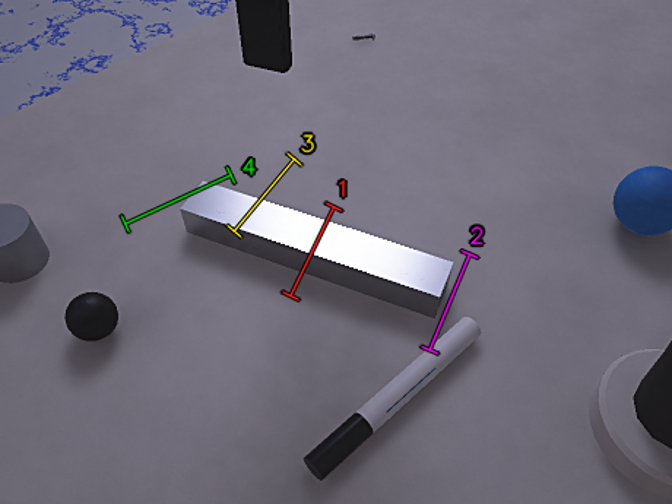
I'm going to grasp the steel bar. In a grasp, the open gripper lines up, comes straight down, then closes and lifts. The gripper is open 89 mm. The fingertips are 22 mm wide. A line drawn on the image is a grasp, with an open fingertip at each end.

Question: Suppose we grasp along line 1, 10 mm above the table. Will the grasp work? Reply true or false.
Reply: true
